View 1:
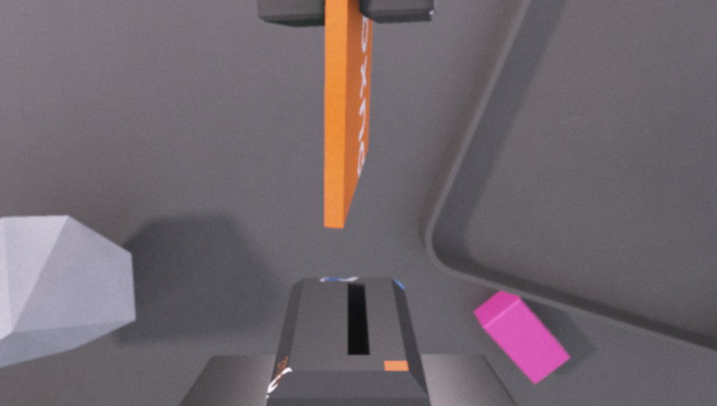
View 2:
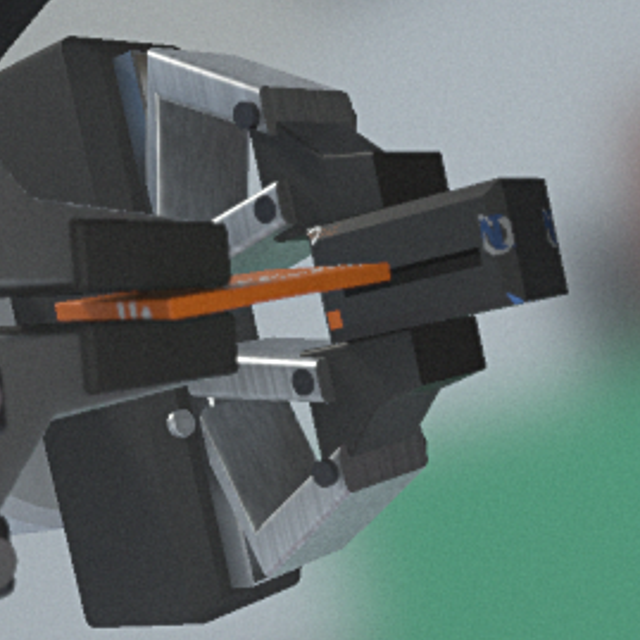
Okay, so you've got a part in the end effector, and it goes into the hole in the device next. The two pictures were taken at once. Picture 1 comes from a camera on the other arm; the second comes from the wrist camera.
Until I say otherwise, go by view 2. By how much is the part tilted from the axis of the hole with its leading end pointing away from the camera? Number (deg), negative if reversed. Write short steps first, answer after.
If it were straight, the part would be seen about 37° from end-on
It's seen about 50° from end-on
Its rear end leans 50 - 37 = 13° away from the camera, so its leading end points toward the camera
Final answer: -13
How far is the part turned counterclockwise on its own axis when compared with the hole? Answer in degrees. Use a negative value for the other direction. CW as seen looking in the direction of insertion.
-8
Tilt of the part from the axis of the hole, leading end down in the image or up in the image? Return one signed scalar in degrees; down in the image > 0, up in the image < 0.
-3
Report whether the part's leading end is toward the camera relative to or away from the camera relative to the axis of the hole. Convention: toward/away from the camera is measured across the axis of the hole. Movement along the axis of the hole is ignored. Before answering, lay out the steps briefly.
View 2: leading end at (328, 274), hole at (409, 273)
View 1: leading end at (348, 183), hole at (357, 314)
Let g be the gap along the axis, d the offset away from view 2's camera, and s the offset downward in view 2
s ≈ -1.1 mm
In view 2 it looks 10.6 mm out along the axis: 0.54 g + 0.84 d = 10.6
In view 1 it looks 16.7 mm out along the axis: 0.92 g - 0.39 d - 0.04 s = 16.7
Solving: g = 18.4 mm, d = 0.8 mm
Final answer: away
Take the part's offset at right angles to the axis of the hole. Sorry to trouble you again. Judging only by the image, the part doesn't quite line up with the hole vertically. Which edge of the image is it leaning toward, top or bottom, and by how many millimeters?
Top, 1.1 mm
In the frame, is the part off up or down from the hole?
up
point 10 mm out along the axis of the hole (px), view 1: (357, 244)
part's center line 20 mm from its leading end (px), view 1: (352, 27)
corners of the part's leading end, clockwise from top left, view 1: (353, 148), (367, 149), (342, 229), (324, 227)
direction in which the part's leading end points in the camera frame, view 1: [-0.03, 0.89, 0.46]
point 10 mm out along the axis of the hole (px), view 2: (370, 277)
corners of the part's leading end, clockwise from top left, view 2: (271, 269), (389, 262), (391, 279), (273, 284)
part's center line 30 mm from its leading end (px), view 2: (125, 308)
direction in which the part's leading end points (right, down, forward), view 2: [0.63, -0.20, 0.75]
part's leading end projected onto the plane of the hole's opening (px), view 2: (404, 266)
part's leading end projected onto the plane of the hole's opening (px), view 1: (349, 316)
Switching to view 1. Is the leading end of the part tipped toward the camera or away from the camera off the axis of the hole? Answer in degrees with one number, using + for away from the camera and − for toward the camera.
14
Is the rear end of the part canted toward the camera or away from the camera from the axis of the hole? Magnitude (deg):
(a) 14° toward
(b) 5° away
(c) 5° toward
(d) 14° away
a
